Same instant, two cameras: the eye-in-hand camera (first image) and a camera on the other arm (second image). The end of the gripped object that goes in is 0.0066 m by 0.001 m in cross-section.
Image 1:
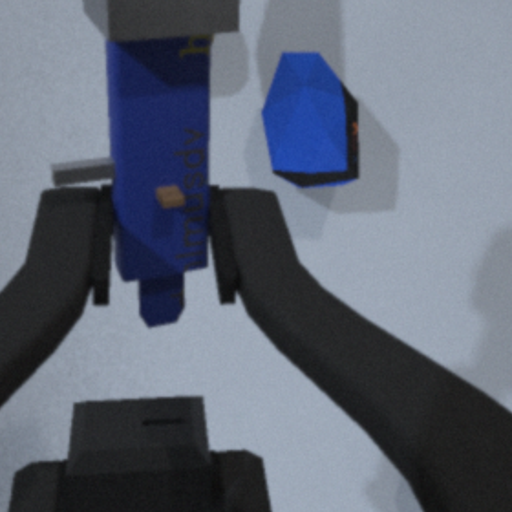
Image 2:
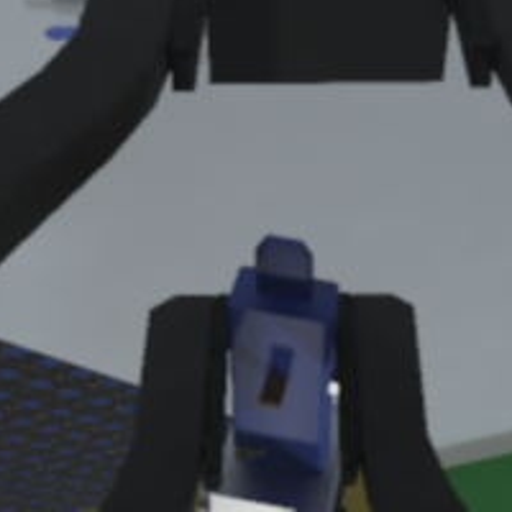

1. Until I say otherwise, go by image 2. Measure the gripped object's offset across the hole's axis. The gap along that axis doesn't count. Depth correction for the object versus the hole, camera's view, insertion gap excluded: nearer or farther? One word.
farther
